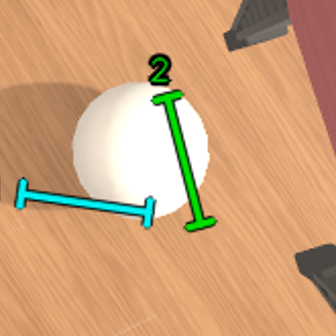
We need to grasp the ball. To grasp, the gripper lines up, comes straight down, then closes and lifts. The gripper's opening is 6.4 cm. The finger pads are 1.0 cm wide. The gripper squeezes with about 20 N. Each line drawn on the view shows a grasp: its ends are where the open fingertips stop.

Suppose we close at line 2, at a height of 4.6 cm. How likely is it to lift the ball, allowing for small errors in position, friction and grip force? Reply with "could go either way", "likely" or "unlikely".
unlikely
